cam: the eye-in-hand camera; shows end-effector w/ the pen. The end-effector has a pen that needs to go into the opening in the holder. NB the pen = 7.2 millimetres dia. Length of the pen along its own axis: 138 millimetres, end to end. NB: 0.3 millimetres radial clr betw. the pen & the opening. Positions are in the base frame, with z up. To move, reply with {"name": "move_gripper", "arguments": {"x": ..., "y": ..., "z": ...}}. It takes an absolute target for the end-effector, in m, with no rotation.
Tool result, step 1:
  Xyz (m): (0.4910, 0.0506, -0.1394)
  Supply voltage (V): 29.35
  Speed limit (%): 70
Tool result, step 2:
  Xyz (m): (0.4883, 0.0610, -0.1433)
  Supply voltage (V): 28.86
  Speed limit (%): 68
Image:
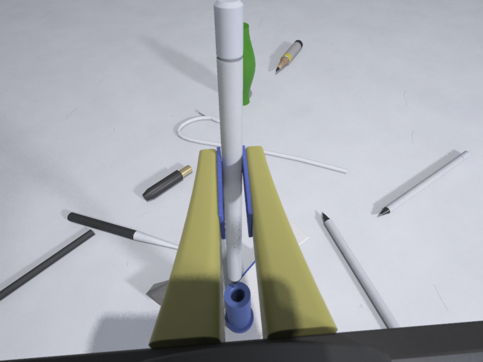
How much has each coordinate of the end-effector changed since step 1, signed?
(-0.0027, 0.0104, -0.0039)
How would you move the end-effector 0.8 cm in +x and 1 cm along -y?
{"name": "move_gripper", "arguments": {"x": 0.4963, "y": 0.0510, "z": -0.1433}}
